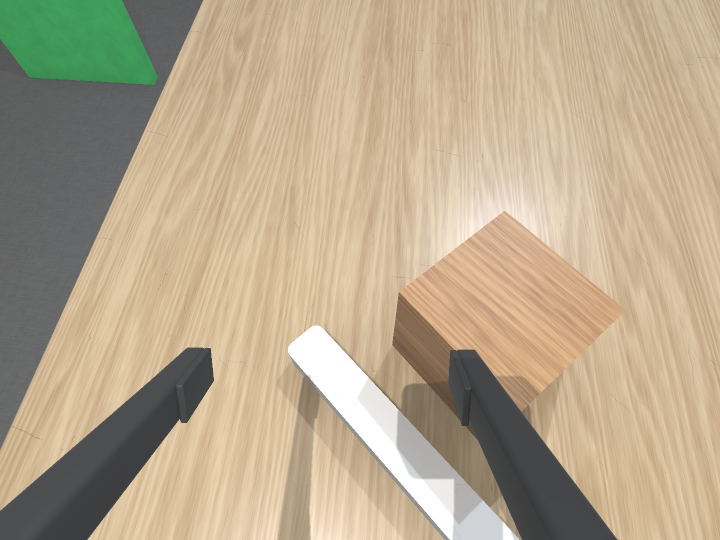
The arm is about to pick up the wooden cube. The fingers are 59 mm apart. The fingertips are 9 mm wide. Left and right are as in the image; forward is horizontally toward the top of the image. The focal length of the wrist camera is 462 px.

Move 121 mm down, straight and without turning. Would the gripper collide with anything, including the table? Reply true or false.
true

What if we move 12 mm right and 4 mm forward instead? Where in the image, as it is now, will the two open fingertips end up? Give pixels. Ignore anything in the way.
(261, 346) and (493, 348)

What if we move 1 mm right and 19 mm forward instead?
(228, 297) and (447, 298)
